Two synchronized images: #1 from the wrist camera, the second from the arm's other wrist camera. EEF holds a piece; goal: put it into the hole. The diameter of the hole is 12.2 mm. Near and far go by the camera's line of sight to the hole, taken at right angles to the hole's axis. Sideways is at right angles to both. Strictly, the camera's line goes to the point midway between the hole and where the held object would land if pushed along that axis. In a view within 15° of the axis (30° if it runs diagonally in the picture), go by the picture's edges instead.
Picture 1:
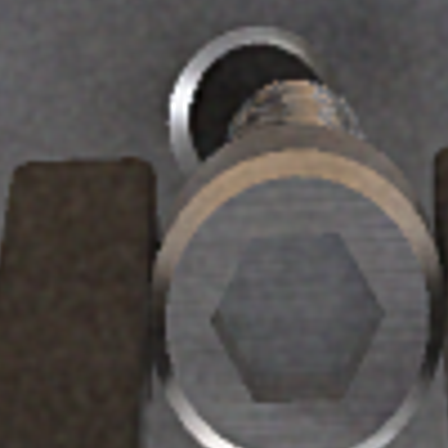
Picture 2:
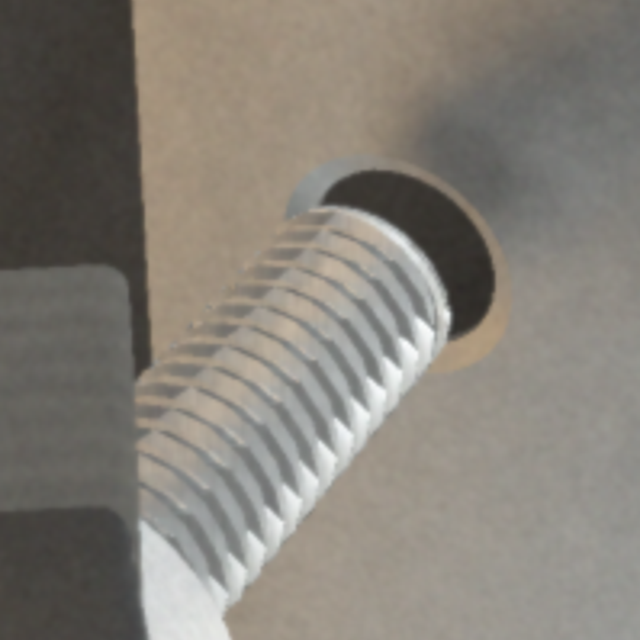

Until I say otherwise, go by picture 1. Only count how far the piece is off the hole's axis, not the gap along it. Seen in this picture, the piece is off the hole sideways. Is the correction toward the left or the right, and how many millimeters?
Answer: Toward the left, 3.1 mm

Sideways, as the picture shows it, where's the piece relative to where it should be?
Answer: Too far right

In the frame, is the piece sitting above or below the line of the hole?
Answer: Below
